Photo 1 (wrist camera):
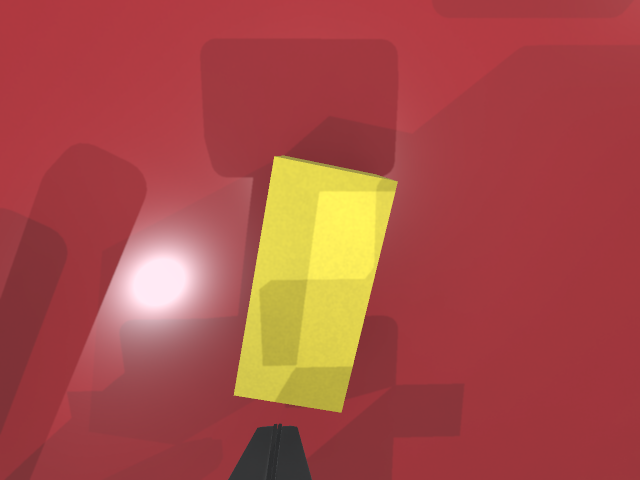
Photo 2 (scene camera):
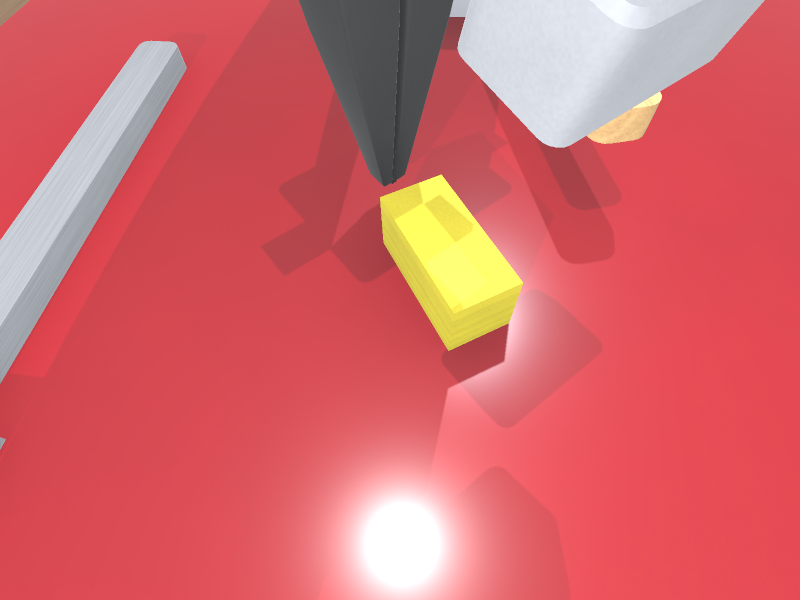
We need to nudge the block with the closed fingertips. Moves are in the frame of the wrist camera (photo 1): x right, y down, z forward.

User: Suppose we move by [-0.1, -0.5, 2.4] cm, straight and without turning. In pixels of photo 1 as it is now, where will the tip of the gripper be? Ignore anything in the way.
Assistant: [284, 383]

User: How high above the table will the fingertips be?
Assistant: -1.2 cm

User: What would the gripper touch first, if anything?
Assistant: The table
